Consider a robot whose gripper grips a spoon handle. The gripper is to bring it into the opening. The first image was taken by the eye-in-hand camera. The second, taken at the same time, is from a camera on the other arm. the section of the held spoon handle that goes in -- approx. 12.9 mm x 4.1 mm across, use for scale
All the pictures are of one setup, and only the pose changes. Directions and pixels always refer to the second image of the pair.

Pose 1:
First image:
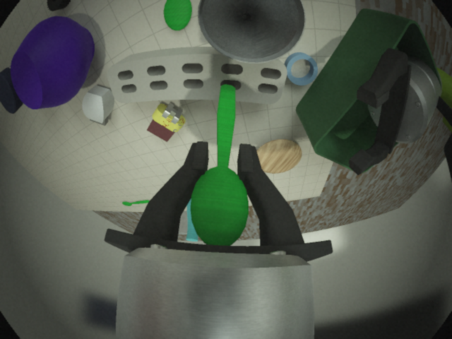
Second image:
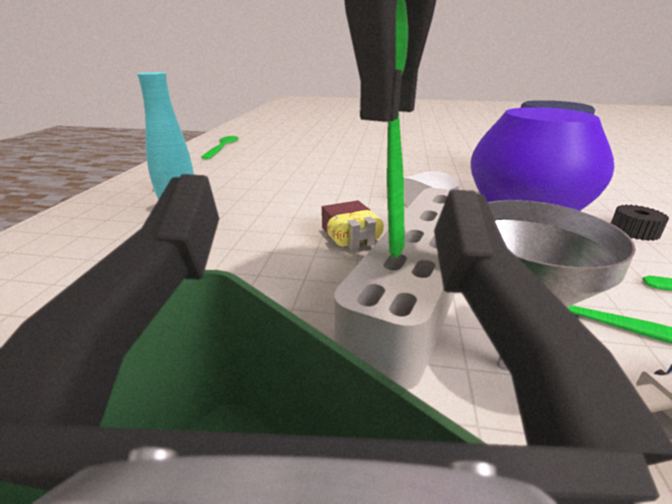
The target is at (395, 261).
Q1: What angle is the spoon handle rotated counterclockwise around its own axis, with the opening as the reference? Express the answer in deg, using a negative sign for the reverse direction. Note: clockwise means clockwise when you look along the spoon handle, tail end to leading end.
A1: -9

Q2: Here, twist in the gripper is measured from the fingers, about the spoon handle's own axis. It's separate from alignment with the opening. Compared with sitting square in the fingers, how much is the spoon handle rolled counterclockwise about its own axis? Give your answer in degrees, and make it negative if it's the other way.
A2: -9

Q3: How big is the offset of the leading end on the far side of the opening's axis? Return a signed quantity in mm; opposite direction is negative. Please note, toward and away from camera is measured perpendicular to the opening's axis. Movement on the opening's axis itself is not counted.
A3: 2.1

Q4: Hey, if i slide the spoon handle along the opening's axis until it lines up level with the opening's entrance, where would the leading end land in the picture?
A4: (396, 259)

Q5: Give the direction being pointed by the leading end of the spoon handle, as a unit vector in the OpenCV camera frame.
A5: [0.09, 0.90, 0.42]

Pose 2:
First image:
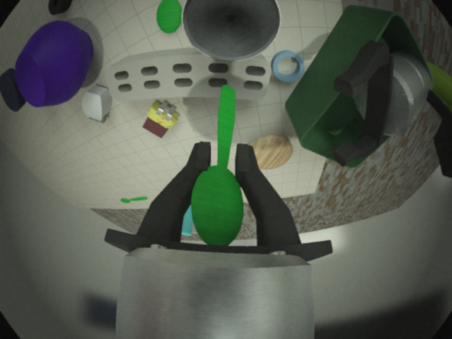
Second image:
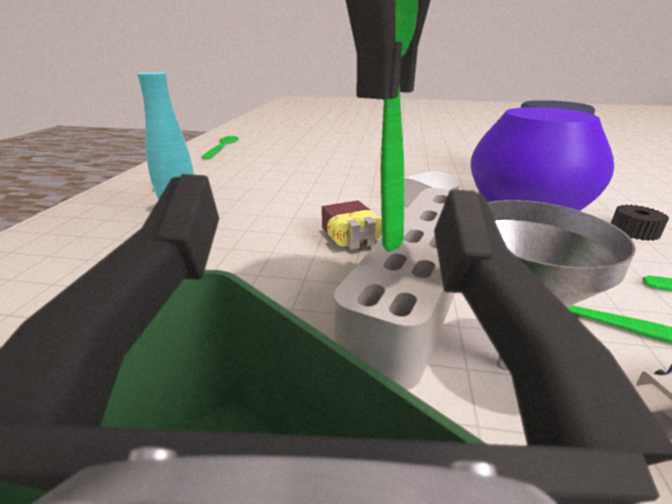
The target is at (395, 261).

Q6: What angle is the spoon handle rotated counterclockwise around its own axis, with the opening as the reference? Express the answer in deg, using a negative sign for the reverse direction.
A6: -28

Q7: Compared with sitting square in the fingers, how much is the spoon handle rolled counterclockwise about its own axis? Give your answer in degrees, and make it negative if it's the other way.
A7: -28

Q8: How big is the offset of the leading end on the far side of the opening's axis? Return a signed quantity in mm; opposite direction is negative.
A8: -10.3

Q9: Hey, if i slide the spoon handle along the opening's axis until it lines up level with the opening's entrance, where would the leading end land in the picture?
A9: (391, 271)

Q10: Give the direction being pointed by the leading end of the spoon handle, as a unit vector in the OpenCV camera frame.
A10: [0.07, 0.90, 0.42]

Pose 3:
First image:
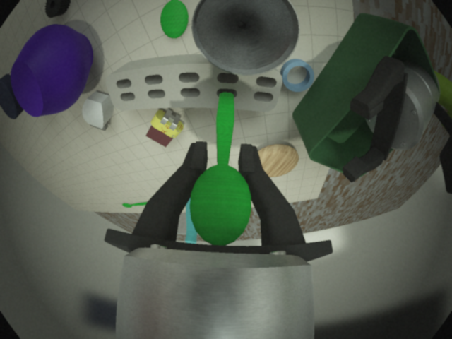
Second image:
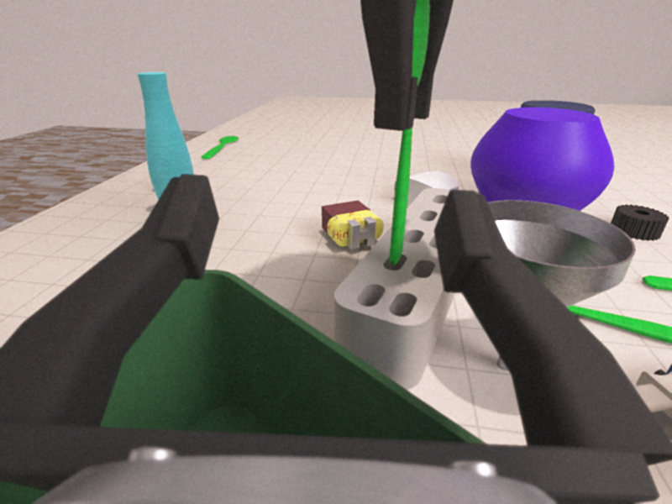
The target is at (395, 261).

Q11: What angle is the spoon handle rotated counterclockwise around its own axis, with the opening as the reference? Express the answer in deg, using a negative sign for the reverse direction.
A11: 0

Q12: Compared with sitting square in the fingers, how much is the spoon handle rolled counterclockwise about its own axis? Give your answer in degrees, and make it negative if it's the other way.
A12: 0

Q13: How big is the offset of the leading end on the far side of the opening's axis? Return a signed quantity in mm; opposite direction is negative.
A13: 0.0

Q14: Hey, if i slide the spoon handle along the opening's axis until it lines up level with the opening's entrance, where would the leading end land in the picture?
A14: (395, 261)

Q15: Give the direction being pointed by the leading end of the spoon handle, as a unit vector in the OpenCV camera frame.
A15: [0.00, 0.88, 0.48]

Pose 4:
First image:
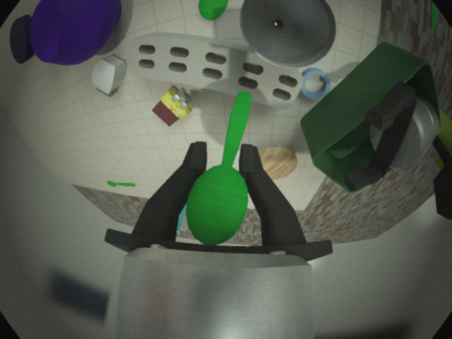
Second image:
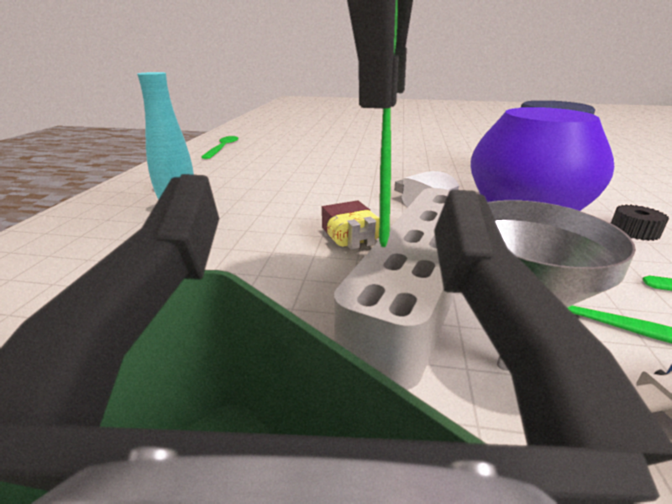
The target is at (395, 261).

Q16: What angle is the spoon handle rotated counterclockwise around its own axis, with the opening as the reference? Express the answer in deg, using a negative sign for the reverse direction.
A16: 10

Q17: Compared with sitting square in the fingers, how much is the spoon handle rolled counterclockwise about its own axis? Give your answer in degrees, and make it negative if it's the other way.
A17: 0

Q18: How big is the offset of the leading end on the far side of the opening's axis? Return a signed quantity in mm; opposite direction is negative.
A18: 2.4

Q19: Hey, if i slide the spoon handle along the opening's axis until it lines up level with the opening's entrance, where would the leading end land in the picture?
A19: (383, 258)

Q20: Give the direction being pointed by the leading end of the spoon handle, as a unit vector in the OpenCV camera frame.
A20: [0.03, 0.92, 0.39]

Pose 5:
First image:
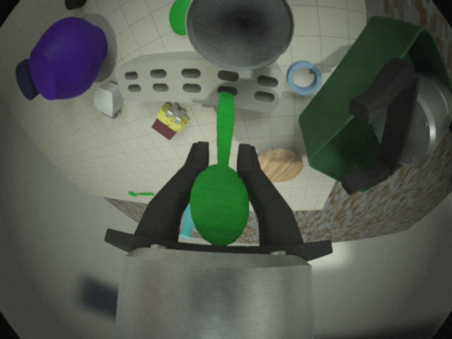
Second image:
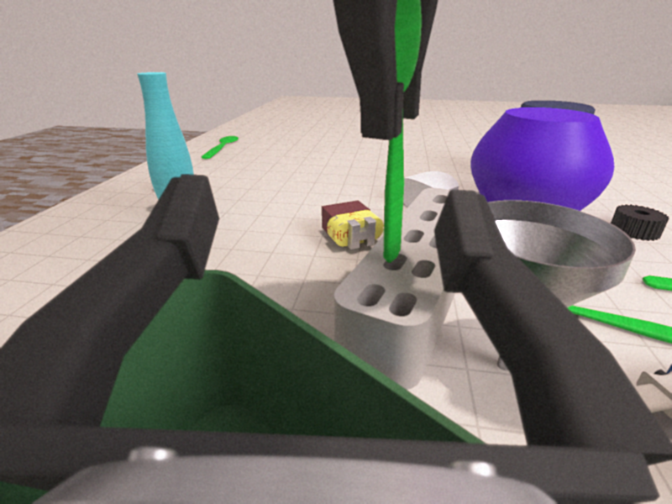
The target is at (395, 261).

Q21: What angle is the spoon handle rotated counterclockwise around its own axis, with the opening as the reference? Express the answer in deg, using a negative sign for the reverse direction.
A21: -15

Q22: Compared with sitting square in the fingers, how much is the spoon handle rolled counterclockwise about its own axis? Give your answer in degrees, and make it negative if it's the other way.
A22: -15

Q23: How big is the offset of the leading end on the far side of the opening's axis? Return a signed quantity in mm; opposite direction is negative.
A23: 0.5

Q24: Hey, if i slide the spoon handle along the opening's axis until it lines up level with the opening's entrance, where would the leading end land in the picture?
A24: (391, 260)

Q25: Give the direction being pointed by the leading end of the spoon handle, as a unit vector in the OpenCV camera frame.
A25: [0.06, 0.81, 0.58]
